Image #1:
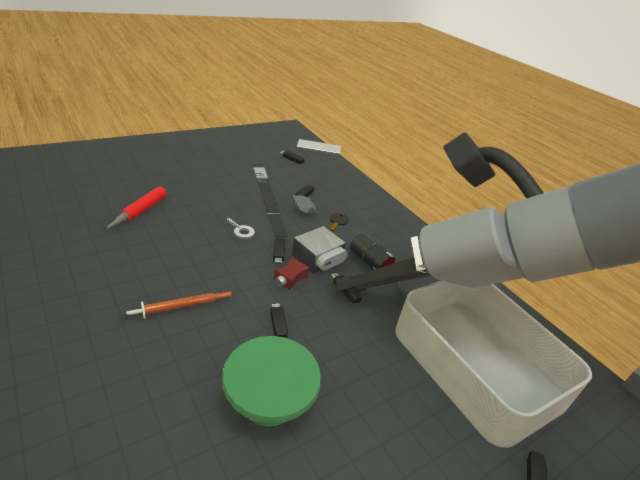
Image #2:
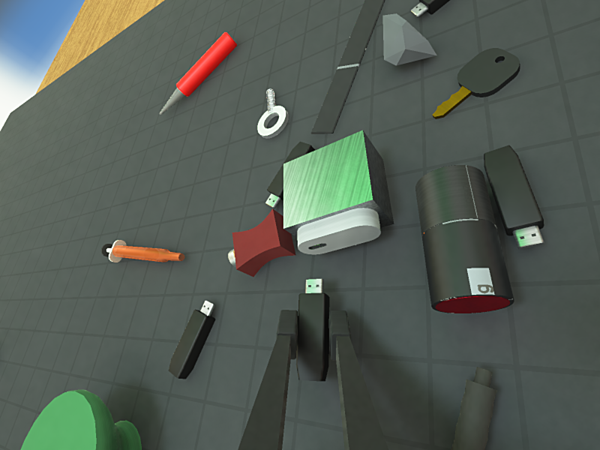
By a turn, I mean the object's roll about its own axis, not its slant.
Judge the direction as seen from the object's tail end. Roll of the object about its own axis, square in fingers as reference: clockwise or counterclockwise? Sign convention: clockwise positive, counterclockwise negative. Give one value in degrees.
-18
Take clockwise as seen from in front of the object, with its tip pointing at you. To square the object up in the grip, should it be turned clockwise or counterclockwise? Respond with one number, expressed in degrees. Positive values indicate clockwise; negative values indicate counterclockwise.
-18
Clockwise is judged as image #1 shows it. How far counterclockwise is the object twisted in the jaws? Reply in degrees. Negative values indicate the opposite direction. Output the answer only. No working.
18
